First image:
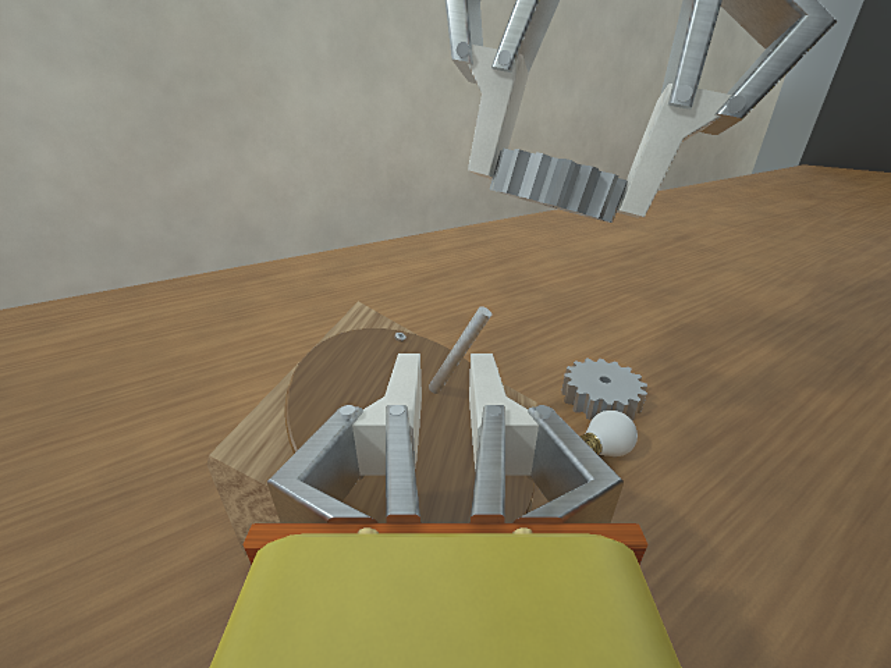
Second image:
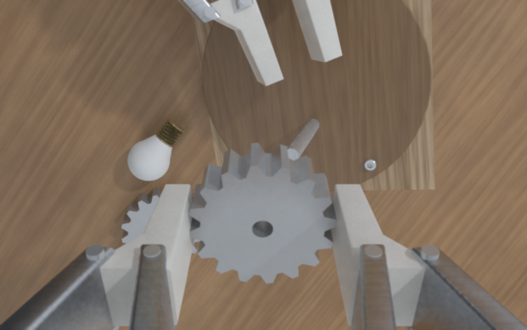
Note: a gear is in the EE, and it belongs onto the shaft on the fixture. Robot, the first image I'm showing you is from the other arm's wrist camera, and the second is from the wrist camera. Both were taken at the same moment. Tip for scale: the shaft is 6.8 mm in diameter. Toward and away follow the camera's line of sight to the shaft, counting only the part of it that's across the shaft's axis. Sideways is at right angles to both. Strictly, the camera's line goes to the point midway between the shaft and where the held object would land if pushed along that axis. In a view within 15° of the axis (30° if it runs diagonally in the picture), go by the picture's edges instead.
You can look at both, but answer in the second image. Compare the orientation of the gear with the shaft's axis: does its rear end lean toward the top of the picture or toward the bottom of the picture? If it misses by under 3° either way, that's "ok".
Down

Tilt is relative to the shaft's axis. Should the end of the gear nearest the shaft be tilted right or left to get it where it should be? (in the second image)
right

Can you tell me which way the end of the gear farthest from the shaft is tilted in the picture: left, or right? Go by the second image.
Right

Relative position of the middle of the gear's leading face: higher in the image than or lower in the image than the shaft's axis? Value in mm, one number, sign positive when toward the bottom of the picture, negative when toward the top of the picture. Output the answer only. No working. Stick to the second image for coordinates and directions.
-0.4
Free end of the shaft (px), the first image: (485, 311)
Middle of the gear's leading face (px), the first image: (549, 205)
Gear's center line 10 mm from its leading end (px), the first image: (558, 179)
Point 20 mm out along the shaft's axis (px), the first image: (508, 276)
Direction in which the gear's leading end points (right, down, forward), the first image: [-0.25, 0.91, 0.33]
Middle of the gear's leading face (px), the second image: (262, 203)
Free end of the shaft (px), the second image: (291, 155)
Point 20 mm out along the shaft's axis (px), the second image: (280, 170)
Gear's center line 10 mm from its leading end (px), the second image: (262, 220)
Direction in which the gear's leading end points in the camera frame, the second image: [0.00, -0.51, 0.86]
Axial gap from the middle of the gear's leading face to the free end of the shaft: 53.2 mm
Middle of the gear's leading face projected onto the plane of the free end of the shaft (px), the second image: (295, 155)
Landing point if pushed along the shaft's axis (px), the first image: (481, 309)

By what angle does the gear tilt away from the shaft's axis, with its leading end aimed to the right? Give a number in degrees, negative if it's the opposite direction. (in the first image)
16
